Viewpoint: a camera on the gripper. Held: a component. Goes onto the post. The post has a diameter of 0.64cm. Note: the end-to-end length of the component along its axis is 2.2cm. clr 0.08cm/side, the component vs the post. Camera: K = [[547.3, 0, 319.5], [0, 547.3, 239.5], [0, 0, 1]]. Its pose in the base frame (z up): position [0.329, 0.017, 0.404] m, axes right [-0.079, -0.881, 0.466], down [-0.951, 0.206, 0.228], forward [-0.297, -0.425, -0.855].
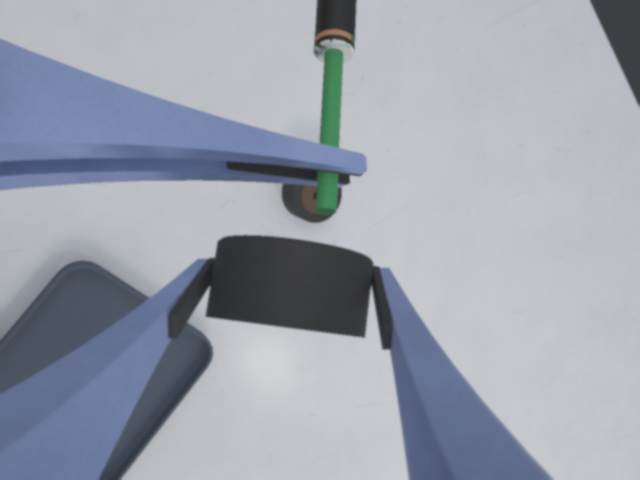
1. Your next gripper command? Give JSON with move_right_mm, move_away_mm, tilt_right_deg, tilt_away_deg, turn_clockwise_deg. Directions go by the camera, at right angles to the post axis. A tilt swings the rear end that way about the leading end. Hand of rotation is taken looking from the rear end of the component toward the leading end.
{"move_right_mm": 8.1, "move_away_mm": 5.3, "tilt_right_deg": 4, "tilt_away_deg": -6, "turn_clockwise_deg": 0}
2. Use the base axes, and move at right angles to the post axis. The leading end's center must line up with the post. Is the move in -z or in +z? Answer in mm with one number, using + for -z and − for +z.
0.4
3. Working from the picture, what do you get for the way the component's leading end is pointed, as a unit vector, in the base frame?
[0.87, -0.39, -0.31]
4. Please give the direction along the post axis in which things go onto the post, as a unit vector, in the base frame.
[0.83, -0.36, -0.43]
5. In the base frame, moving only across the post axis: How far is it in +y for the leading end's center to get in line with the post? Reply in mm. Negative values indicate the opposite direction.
-8.8
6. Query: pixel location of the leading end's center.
(296, 251)
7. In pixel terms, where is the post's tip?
(325, 211)
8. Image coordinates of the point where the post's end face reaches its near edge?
(326, 207)
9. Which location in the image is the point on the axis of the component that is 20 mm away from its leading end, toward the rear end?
(286, 320)
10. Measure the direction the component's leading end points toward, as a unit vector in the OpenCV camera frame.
[0.13, -0.98, 0.17]
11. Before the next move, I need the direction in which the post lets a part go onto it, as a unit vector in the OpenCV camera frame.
[0.05, -0.96, 0.28]
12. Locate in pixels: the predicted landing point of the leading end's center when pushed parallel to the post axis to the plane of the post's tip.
(299, 203)
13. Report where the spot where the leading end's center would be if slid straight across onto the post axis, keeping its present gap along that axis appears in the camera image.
(323, 257)
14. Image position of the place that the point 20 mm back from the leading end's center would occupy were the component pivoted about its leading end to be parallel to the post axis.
(291, 320)
